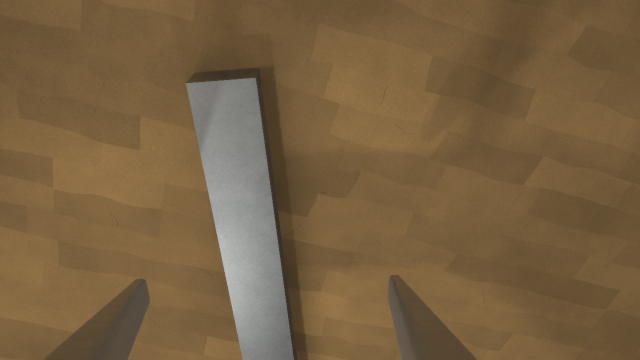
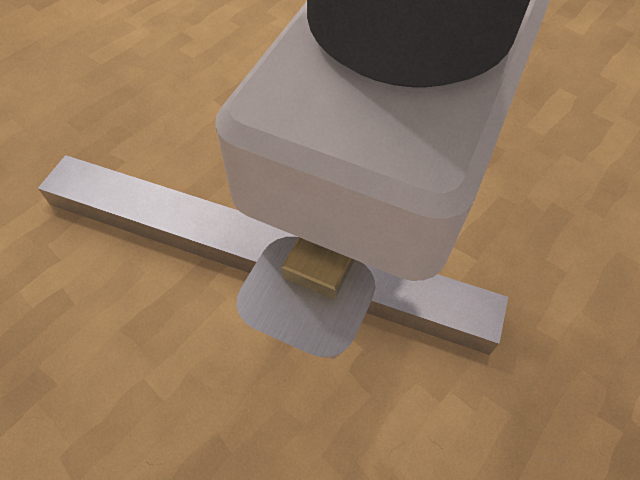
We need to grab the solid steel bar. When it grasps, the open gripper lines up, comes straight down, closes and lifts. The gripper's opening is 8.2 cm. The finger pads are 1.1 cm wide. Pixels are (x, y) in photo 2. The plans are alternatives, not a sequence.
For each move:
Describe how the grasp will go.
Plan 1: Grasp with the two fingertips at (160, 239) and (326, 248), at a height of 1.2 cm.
A finger hits the solid steel bar on the way in.
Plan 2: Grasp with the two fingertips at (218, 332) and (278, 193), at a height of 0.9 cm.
It's held firmly, and lifts cleanly.
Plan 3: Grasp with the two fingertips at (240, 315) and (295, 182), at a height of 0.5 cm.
It's held firmly, and lifts cleanly.
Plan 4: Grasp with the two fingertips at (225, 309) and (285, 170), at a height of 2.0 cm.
The fingers miss it, and close on air.
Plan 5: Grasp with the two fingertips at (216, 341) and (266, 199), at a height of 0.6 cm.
It's held firmly, and lifts cleanly.
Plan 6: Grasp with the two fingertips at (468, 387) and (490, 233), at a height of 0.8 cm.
It swings in the fingers, since they grip too far from its center of mass.
